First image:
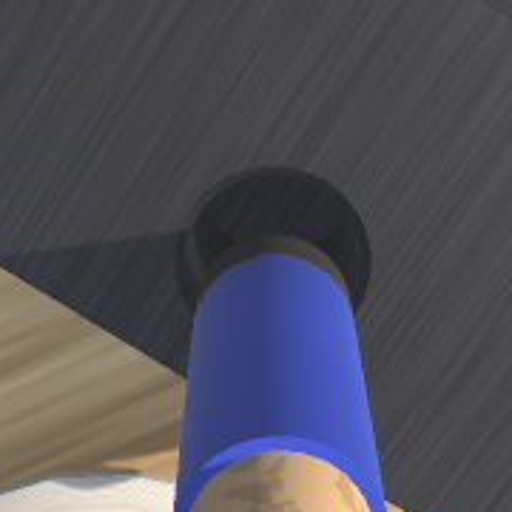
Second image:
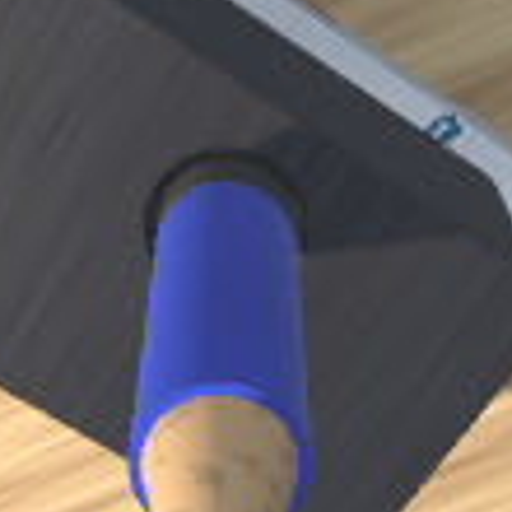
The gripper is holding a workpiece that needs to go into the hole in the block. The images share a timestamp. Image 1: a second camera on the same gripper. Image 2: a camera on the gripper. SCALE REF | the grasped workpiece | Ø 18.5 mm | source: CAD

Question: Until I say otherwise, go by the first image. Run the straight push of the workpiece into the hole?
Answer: No. Shift the workpiece 0.004 m towards the camera. Then slide it straight in.
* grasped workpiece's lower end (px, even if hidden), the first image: (272, 308)
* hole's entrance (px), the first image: (273, 262)
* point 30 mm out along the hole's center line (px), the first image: (271, 337)
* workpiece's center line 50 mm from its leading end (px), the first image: (277, 453)
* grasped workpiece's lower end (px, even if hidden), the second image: (226, 221)
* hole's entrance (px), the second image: (226, 228)
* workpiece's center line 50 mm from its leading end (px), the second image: (222, 377)
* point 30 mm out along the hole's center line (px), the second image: (227, 308)
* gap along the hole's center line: 0.007 m
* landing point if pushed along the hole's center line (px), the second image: (226, 204)
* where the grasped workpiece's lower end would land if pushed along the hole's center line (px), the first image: (273, 291)

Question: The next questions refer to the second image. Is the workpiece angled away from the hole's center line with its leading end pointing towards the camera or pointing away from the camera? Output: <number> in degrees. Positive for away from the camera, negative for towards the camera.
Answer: -0.8

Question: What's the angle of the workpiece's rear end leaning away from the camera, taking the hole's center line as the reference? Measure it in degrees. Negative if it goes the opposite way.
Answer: 0.8
